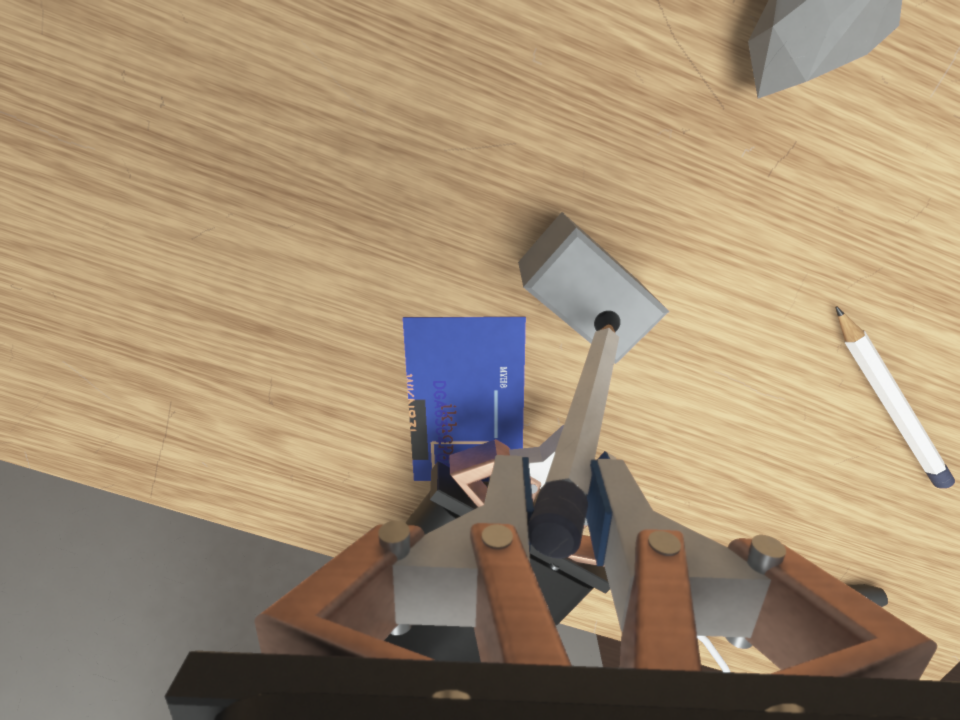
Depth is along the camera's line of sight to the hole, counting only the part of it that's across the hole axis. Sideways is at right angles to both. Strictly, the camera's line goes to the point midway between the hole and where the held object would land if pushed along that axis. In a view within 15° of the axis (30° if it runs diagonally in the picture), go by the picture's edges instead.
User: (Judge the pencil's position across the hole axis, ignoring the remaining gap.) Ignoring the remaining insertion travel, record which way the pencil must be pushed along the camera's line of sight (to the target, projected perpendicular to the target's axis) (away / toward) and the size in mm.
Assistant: Away, 0.8 mm

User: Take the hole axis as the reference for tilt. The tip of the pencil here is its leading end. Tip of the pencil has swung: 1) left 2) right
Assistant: 2

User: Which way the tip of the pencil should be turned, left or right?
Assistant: It should be turned to the left.

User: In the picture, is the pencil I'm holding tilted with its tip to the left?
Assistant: No

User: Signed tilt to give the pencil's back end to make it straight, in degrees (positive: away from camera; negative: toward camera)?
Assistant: +10°
